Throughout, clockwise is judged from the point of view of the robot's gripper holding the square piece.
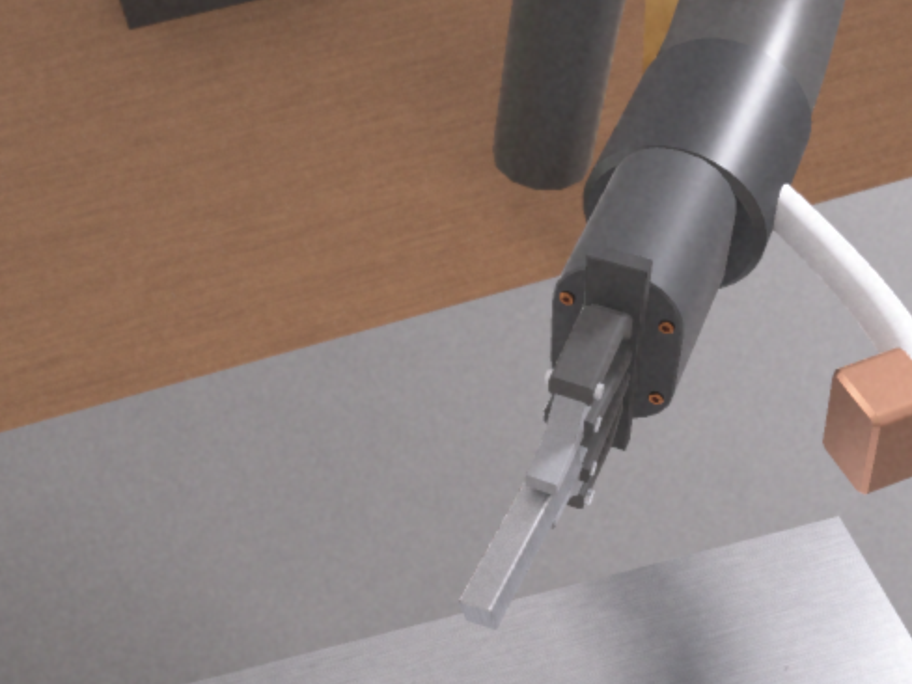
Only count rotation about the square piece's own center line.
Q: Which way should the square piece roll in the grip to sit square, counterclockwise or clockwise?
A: Counterclockwise
